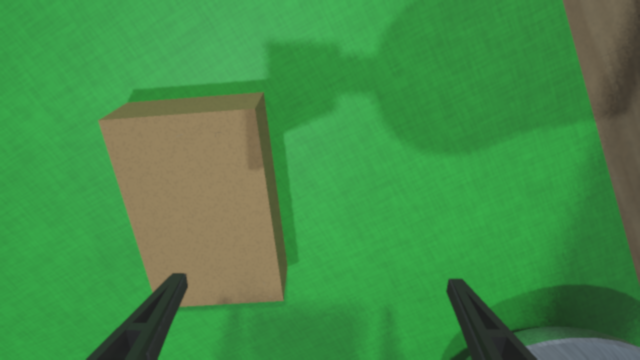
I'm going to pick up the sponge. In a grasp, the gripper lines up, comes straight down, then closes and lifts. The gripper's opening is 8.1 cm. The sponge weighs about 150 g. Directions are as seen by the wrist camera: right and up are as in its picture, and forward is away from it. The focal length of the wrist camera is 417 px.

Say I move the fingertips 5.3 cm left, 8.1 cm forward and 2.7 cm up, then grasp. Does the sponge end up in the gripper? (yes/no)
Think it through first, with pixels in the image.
Open fingertips: [134, 188] and [294, 191]
Their height above the table: 0.6 cm
Way in: clear.
The fingers overlap it by 2.2 cm from their tips.
Width at the pads: 6.5 cm
Once gripped, the pads press on it about 5° from head-on.
Weight: about 150 g
Center of mass: [208, 205], 0.5 cm horizontally from the middle of where it's gripped
The pads can hold that.
Answer: yes
